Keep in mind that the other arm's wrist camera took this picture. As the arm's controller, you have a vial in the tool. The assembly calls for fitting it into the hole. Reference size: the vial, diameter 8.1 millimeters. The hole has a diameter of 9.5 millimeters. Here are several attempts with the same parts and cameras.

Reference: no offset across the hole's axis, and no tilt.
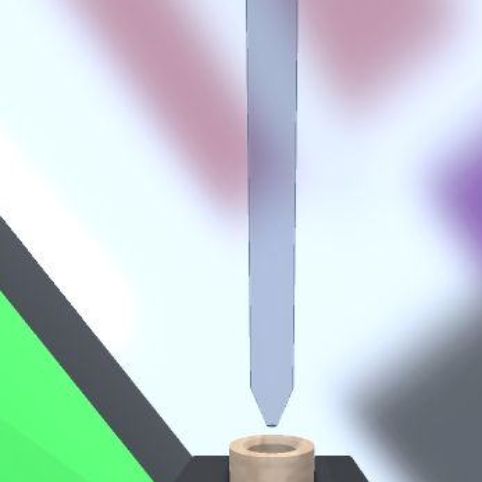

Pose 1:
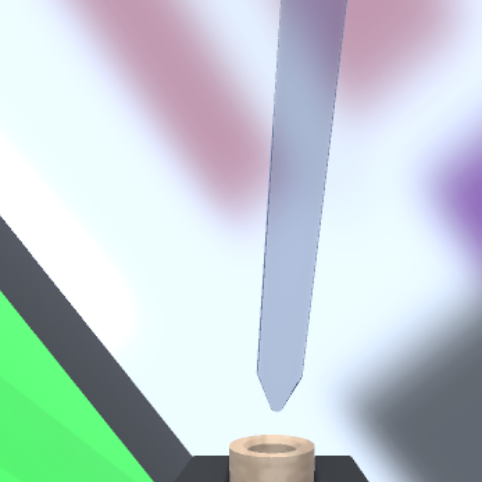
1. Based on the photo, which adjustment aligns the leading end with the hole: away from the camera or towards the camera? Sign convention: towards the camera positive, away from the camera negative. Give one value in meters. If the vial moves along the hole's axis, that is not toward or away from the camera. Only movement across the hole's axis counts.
-0.004
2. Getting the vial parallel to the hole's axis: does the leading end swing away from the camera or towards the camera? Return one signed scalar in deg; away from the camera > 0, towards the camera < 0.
-20
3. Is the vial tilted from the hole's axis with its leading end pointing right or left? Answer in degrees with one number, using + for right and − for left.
-4
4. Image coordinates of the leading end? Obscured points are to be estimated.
[276, 408]
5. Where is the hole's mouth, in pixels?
[271, 445]
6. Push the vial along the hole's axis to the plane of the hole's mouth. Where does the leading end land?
[276, 450]
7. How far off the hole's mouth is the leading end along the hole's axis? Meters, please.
0.008 m

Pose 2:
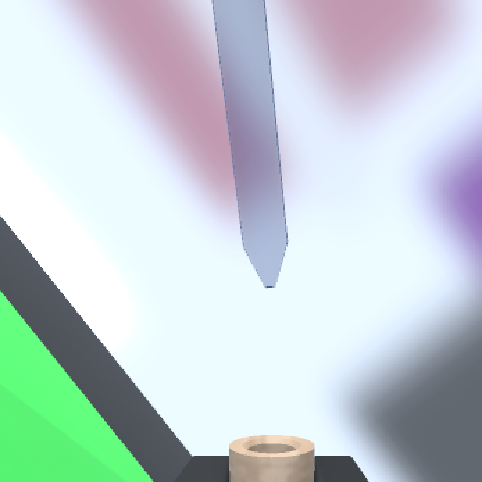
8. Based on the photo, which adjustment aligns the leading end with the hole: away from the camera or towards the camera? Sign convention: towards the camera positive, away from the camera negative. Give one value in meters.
+0.004
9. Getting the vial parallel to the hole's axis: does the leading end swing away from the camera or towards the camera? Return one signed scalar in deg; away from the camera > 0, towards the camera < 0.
-7
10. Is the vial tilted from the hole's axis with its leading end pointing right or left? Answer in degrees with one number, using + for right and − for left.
+7
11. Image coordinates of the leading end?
[270, 286]
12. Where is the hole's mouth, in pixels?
[271, 445]
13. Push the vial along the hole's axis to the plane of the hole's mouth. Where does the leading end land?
[270, 439]
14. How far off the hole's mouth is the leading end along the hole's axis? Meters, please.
0.029 m

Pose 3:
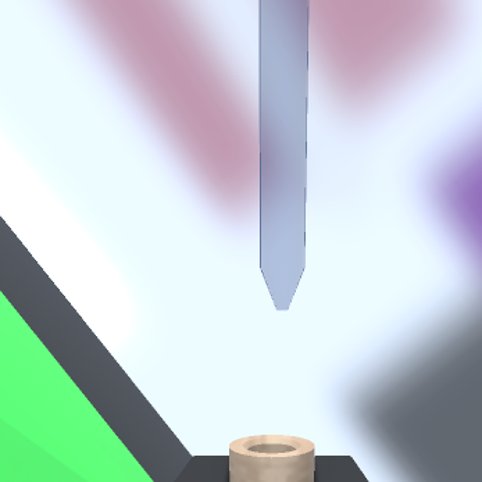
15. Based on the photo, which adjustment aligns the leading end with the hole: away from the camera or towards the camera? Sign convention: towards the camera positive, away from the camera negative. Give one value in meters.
+0.002
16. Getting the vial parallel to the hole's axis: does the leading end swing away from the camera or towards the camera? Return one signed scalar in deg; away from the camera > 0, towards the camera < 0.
+3
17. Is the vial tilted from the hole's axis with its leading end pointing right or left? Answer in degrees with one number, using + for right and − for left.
0
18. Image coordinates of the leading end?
[282, 310]
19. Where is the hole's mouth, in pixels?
[271, 445]
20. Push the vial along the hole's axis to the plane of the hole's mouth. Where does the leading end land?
[281, 442]
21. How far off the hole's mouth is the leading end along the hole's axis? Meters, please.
0.025 m
